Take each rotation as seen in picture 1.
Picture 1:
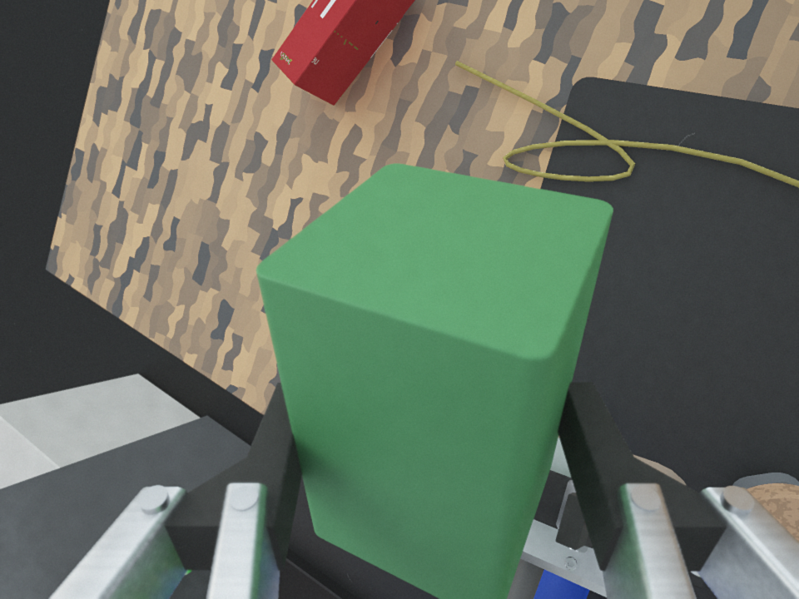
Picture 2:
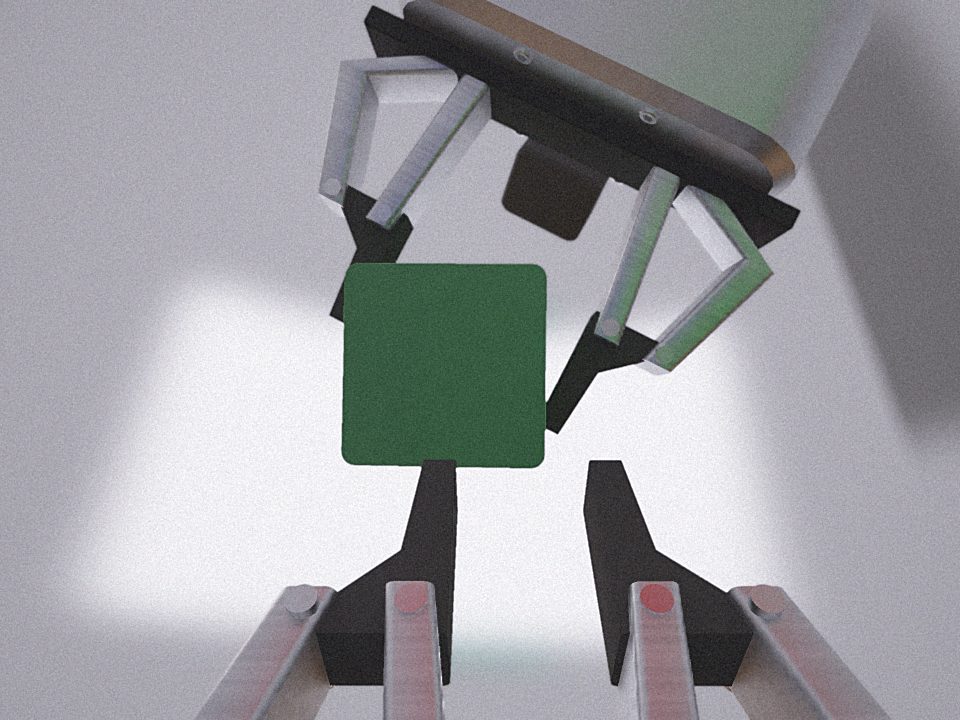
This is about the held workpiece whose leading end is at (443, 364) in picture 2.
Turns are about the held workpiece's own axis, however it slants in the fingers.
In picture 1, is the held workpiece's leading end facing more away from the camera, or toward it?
Away
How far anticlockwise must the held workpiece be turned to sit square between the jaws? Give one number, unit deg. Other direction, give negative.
26.8
